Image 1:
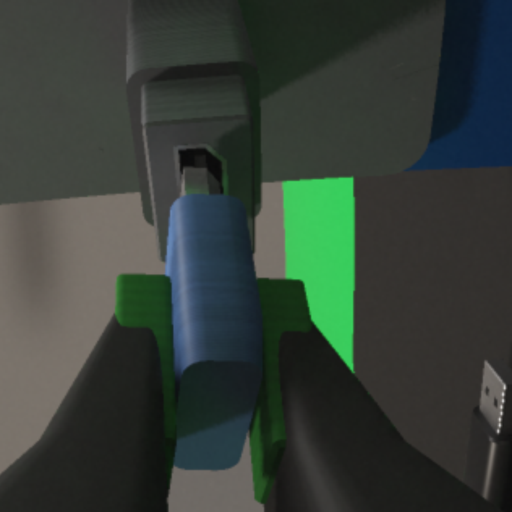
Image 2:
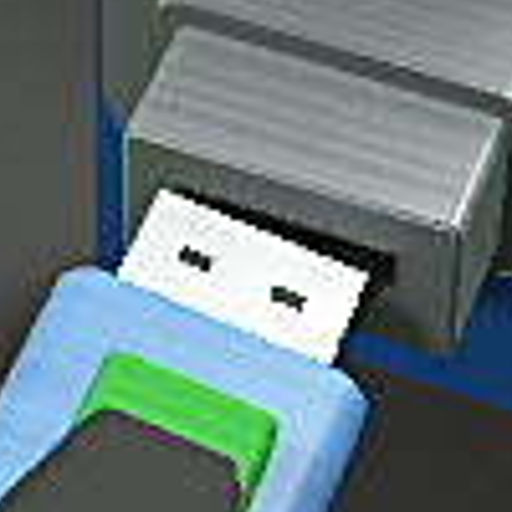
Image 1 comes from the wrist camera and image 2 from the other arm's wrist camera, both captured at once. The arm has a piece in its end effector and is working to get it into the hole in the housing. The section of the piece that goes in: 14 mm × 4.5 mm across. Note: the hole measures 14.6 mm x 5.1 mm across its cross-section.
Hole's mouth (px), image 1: [203, 195]
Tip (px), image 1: [197, 212]
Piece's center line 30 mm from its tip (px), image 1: [212, 406]
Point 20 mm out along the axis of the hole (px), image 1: [214, 311]
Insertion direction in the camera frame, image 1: [0.04, -0.71, 0.70]
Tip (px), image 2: [259, 250]
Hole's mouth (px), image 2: [286, 247]
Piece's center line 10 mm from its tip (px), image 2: [203, 367]
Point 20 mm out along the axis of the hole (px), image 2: [173, 486]
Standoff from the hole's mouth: 2 mm
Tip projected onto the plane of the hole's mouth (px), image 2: [267, 232]
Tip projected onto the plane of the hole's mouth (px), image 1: [196, 204]
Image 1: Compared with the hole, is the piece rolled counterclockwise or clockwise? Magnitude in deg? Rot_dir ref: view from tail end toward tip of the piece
Clockwise, 8 deg
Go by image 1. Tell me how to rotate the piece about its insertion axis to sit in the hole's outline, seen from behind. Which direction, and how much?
Counterclockwise, 8 degrees
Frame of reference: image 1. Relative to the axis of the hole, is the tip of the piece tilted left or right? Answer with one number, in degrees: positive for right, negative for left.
0
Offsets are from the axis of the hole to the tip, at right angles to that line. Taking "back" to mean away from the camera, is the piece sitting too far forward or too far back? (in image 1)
too far back
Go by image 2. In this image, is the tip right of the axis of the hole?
No
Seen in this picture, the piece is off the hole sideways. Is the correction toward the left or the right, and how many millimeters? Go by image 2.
Toward the right, 1 mm
